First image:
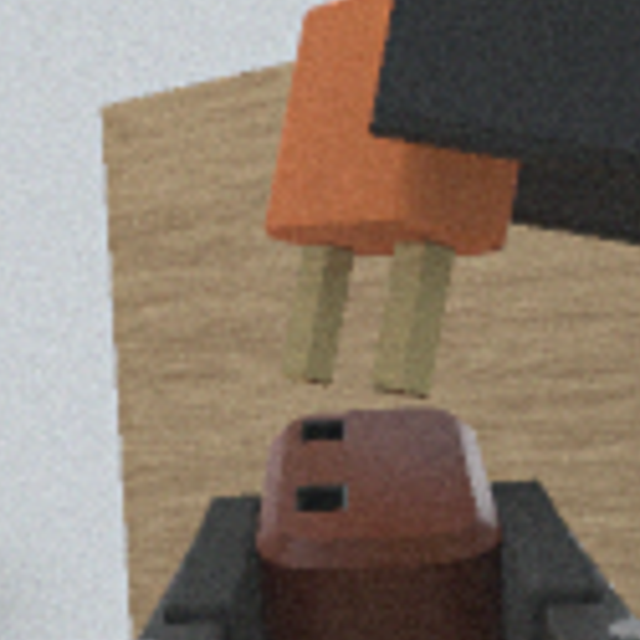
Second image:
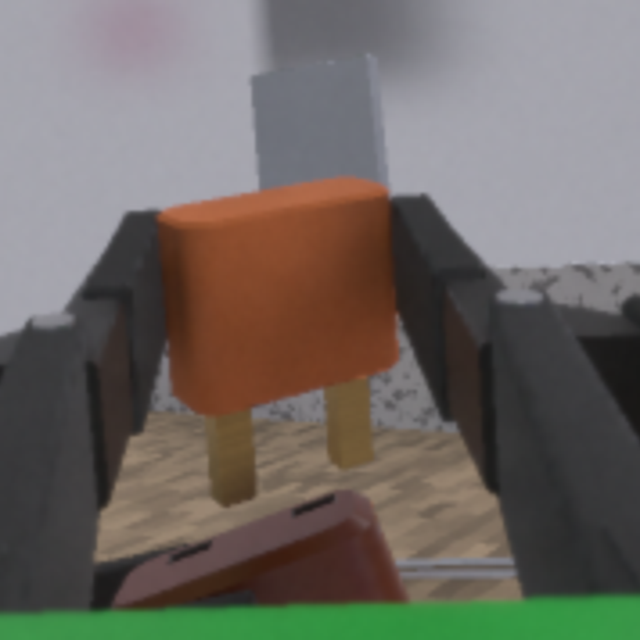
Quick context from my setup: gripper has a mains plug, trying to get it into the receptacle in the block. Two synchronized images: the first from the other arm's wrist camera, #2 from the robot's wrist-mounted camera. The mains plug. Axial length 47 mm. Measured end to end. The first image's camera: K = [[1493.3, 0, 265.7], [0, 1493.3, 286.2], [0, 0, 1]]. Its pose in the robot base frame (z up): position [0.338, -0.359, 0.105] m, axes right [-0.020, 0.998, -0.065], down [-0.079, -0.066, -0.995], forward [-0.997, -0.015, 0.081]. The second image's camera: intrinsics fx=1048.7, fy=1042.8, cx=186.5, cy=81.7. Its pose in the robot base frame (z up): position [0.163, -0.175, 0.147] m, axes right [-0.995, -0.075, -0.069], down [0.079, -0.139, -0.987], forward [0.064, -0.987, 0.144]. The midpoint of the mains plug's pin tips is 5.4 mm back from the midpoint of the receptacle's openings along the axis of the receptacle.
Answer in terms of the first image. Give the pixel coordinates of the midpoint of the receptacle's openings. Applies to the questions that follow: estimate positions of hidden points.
[322, 461]
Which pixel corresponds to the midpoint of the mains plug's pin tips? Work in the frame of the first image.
[349, 388]
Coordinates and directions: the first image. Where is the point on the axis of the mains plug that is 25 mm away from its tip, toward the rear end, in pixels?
[386, 181]
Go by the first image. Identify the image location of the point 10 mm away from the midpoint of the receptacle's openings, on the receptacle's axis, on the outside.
[316, 376]
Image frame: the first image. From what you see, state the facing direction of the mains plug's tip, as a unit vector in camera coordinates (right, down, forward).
[-0.18, 0.98, -0.08]
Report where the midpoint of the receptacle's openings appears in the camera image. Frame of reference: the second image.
[251, 528]
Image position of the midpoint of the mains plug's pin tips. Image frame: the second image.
[294, 481]
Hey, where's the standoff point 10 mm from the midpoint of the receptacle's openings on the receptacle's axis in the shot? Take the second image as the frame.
[228, 469]
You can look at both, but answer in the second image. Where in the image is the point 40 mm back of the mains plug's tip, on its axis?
[278, 241]
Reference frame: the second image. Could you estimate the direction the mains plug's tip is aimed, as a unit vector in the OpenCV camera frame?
[0.08, 0.99, 0.10]
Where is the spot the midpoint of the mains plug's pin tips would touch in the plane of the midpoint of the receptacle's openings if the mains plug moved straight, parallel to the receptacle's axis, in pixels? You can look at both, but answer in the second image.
[307, 513]
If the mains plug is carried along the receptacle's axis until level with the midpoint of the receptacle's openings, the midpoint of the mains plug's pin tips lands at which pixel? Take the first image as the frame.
[352, 431]
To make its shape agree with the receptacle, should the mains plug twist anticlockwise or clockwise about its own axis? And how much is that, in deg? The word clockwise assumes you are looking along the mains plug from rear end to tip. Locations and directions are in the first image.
clockwise, 29.2°
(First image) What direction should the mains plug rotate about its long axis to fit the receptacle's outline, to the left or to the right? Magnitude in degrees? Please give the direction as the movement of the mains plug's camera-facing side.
left, 29.2°
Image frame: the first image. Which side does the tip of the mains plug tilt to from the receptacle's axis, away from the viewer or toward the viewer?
toward
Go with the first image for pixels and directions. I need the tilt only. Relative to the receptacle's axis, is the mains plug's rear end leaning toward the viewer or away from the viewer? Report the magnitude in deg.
away, 18.6°
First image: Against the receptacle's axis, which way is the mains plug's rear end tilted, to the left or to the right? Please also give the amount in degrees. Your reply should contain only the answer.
right, 14.1°
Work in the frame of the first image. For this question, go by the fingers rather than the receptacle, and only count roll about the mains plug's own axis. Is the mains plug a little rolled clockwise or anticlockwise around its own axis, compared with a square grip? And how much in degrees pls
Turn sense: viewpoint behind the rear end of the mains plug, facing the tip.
anticlockwise, 29.2°
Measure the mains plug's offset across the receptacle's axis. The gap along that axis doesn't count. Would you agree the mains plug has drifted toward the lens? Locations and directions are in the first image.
No
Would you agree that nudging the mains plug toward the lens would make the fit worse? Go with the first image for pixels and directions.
No
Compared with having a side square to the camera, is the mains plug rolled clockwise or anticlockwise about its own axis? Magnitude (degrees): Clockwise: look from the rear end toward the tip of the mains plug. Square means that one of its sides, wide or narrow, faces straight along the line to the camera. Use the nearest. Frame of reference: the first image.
anticlockwise, 30.3°
